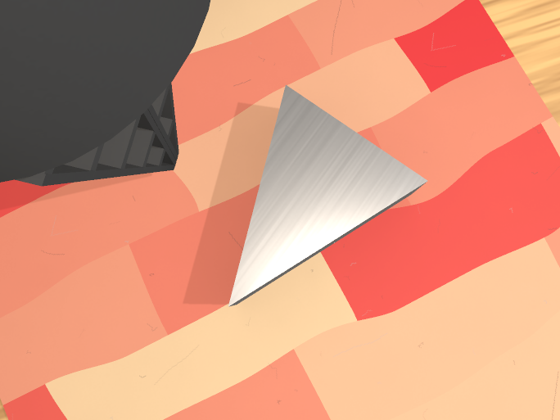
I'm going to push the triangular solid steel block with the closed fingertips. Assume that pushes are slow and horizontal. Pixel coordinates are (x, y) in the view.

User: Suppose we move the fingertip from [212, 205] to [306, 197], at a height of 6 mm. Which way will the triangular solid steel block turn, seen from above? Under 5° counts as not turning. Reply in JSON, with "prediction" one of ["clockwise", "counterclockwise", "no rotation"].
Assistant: {"prediction": "no rotation"}
